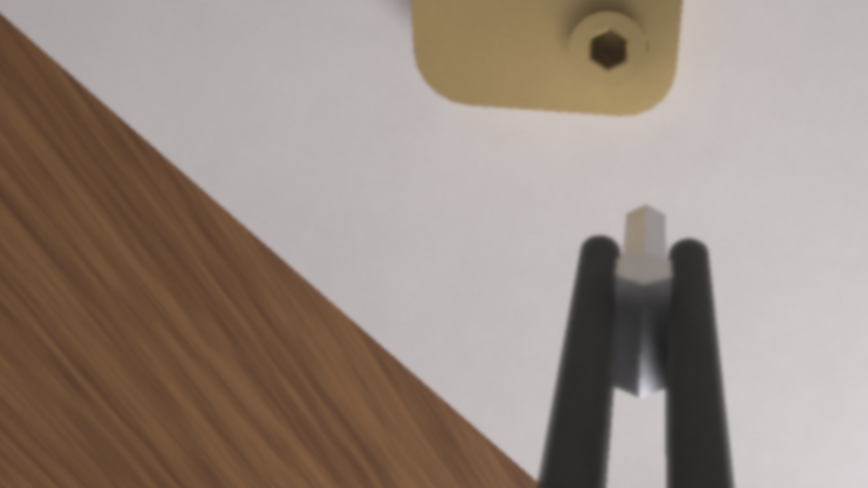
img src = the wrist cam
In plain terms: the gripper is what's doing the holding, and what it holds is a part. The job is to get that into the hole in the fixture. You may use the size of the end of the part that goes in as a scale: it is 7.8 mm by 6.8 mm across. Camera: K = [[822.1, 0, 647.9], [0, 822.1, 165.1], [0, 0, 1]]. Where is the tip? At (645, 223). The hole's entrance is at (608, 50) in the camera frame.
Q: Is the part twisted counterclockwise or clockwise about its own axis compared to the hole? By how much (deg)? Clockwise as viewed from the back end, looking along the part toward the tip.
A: counterclockwise, 2.3°
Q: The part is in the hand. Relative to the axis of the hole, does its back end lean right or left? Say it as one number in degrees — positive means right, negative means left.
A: -0.5
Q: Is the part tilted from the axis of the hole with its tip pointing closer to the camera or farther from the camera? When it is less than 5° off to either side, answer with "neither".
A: neither
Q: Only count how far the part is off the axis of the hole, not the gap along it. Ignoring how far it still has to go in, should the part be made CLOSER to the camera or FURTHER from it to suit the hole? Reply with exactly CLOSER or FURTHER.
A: CLOSER
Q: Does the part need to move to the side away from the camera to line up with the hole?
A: No
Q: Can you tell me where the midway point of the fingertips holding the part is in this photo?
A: (643, 290)
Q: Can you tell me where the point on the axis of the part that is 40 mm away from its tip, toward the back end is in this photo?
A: (640, 367)
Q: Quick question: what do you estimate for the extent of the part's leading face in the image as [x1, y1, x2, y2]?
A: [628, 206, 662, 239]
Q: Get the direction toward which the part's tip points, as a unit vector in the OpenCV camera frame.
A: [0.01, -0.40, 0.92]
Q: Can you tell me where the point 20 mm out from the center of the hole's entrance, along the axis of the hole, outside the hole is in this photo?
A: (602, 86)
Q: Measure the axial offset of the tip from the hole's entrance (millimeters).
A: 32.0 mm
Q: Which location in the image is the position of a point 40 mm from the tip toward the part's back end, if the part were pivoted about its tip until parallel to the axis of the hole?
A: (641, 380)
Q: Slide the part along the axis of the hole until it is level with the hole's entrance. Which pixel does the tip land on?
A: (647, 145)
